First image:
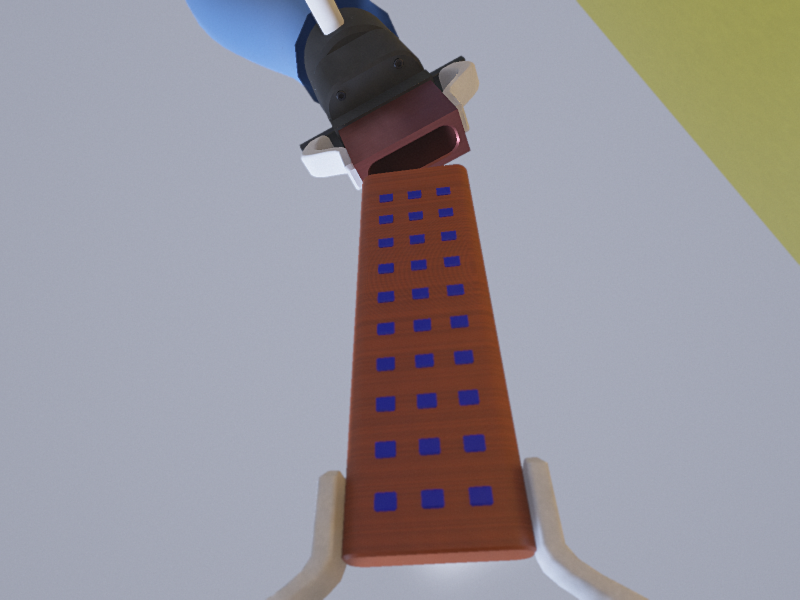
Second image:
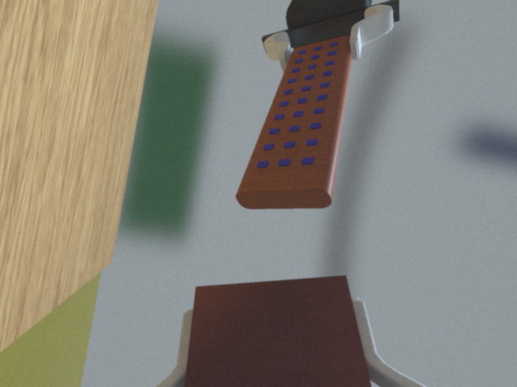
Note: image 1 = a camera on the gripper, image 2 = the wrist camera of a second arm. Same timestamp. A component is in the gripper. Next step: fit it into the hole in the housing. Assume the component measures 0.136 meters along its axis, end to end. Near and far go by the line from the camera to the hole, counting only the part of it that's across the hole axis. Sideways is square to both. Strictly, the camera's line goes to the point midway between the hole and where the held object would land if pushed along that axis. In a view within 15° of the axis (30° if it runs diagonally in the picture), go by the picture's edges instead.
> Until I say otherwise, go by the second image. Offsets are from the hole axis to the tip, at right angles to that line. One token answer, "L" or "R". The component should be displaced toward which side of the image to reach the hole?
L
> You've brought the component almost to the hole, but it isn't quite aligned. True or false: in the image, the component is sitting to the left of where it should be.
False
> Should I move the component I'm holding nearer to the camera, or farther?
I should move it farther.
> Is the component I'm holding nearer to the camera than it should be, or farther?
It's nearer than it should be.
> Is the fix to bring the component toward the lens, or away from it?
Away from the lens, 12.5 mm.
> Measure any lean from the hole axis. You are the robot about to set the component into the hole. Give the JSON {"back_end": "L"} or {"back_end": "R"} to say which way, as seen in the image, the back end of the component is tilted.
{"back_end": "R"}
